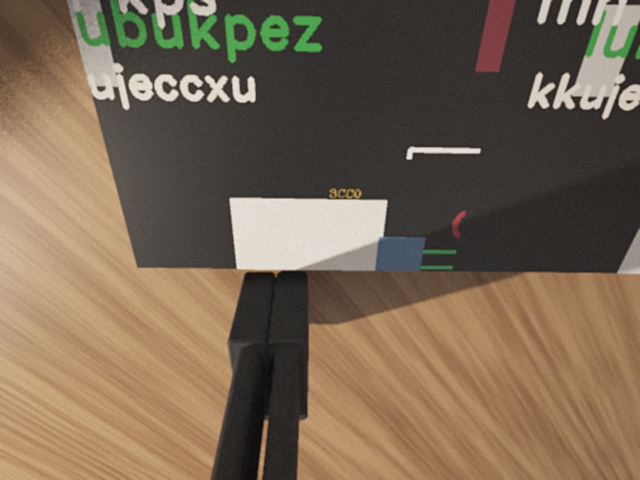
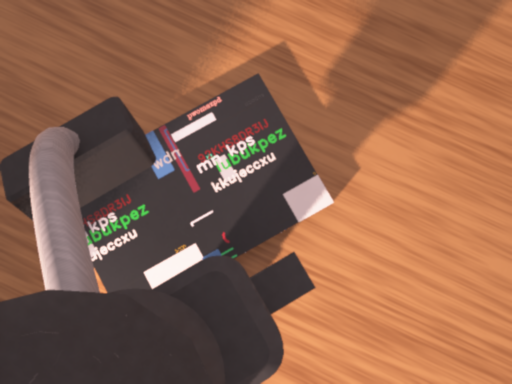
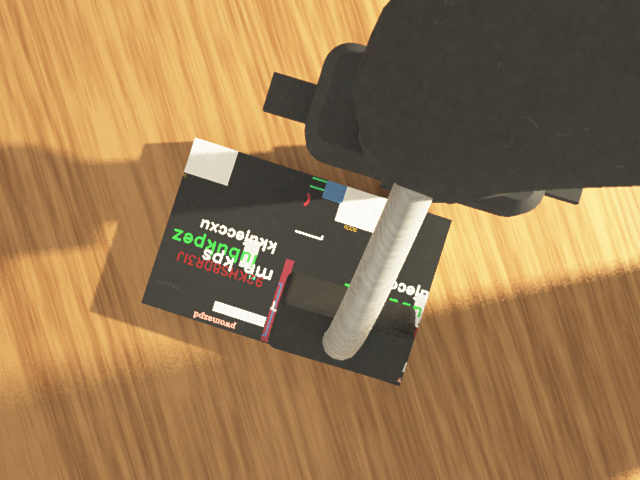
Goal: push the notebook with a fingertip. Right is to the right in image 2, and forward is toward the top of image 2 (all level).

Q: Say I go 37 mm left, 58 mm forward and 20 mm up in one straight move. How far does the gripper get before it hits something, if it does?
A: About 6 mm
